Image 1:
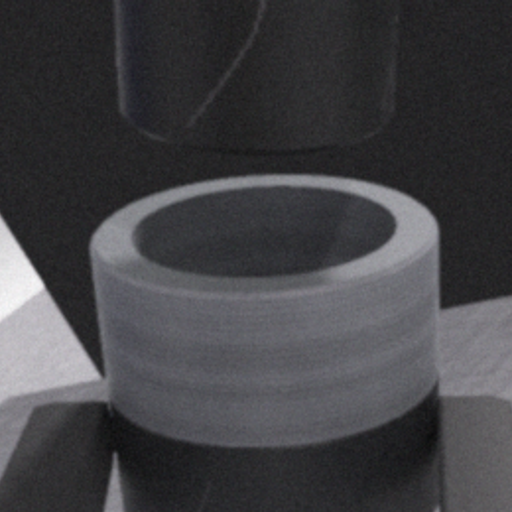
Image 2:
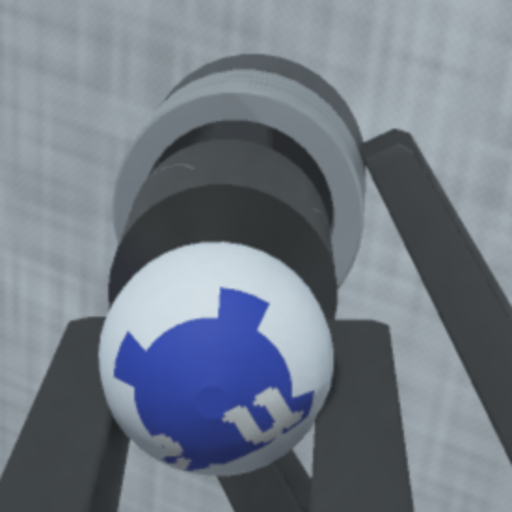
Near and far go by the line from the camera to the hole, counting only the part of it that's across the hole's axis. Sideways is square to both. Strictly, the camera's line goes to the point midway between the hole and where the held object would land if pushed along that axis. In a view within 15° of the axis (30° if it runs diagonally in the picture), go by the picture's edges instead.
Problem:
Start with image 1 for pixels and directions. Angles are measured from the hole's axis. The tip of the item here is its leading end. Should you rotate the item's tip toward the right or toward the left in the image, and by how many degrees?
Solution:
Toward the right, 3°
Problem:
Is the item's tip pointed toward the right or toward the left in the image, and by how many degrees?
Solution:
Toward the left, 3°
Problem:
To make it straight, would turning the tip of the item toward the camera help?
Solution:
Yes
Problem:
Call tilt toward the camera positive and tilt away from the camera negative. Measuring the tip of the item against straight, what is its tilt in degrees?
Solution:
-2°
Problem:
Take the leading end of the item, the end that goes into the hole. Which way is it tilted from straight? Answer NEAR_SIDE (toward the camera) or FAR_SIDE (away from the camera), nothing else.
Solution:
FAR_SIDE
